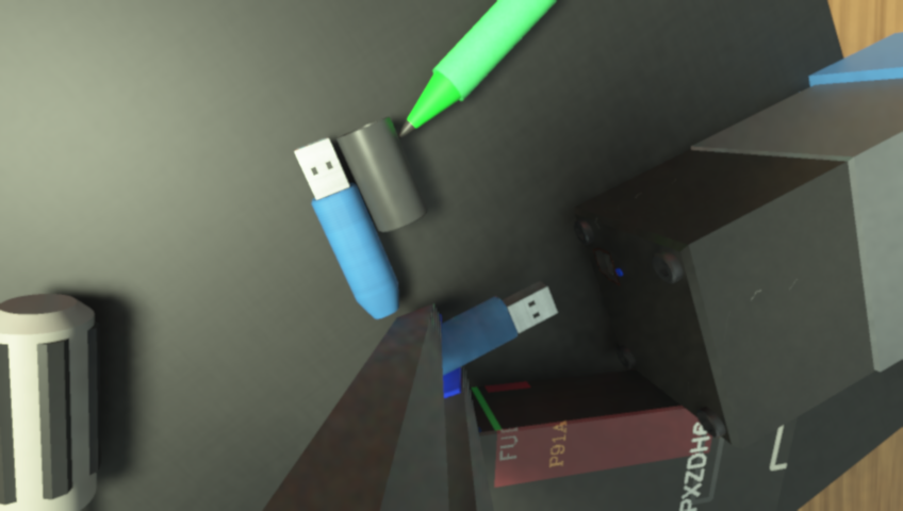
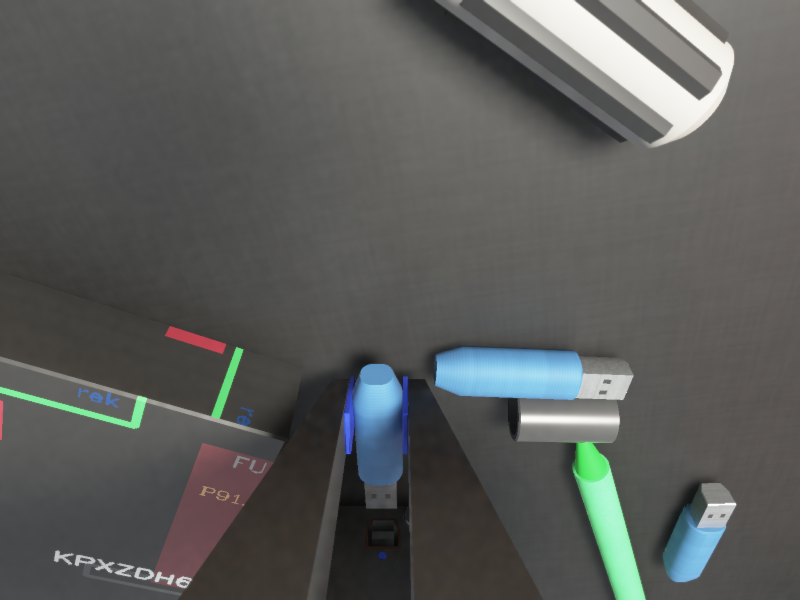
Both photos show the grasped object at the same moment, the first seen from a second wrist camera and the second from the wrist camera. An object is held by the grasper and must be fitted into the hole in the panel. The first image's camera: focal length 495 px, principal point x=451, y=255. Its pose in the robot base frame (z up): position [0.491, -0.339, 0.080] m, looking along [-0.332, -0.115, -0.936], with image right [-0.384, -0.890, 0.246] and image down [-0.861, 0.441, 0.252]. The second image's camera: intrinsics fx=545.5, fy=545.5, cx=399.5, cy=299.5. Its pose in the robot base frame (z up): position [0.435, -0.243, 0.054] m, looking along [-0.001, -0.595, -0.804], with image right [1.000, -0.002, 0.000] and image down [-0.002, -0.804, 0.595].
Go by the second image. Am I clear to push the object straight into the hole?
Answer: Yes. It's lined up and straight, so slide it straight in.
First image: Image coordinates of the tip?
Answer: x=547, y=294
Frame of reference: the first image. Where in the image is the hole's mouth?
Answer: x=605, y=264
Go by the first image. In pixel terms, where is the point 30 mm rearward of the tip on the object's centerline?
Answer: x=445, y=347
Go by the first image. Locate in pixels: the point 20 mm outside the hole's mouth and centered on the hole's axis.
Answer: x=540, y=298
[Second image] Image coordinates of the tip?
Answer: x=381, y=496
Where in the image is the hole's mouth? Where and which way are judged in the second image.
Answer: x=382, y=533
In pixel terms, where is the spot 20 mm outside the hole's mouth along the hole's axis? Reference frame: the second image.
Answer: x=381, y=491
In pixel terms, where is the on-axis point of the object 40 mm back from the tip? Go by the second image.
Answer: x=377, y=390
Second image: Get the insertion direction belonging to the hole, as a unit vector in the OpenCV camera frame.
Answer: [0.00, 0.80, 0.60]
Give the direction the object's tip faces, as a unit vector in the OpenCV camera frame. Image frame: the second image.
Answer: [0.01, 0.81, 0.59]
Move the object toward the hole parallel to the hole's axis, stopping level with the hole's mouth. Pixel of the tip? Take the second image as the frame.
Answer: x=383, y=533
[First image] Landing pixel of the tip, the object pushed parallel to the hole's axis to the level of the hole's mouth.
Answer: x=605, y=264
